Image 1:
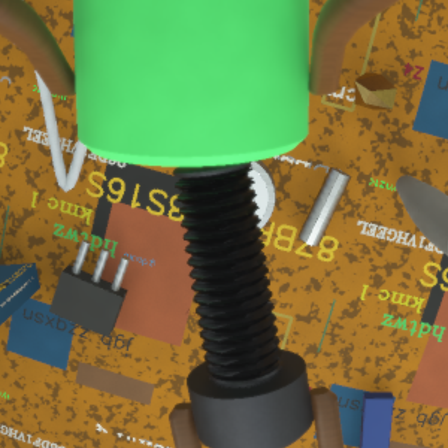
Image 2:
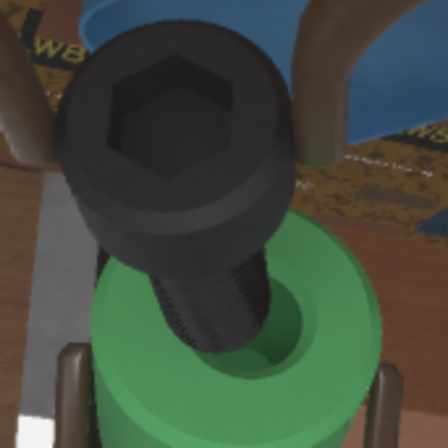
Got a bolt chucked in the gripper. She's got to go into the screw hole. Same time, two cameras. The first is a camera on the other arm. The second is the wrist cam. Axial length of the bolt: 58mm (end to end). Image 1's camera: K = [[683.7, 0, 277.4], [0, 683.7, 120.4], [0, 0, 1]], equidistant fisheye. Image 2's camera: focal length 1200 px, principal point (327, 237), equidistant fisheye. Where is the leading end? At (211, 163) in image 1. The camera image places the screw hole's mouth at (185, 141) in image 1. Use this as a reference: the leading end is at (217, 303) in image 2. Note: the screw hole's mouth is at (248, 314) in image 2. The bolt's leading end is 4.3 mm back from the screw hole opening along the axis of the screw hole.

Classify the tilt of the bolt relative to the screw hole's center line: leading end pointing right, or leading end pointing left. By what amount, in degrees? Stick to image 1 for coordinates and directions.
left, 7.3 deg
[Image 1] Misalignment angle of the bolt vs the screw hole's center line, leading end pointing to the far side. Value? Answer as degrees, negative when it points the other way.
7.6
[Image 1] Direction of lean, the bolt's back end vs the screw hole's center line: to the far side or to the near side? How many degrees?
near side, 7.6 deg
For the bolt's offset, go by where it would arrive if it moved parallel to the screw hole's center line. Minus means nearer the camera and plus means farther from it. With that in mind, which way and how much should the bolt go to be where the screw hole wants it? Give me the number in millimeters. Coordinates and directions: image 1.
+1 mm
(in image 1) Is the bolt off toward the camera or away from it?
toward
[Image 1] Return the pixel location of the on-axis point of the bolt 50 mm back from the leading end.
(250, 398)
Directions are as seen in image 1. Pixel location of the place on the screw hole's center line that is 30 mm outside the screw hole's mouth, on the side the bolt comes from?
(191, 284)
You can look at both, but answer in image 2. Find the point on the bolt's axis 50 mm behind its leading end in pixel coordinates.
(179, 148)
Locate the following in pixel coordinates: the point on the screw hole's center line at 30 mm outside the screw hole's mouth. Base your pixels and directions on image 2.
(269, 214)
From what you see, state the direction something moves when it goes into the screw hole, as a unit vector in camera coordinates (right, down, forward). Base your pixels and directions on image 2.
[-0.15, 0.48, 0.87]
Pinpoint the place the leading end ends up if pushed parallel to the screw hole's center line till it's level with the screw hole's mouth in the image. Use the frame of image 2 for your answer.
(215, 316)
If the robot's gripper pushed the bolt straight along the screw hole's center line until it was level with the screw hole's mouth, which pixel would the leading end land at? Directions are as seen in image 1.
(211, 141)
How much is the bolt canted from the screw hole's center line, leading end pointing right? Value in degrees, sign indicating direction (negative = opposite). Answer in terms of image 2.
7.3
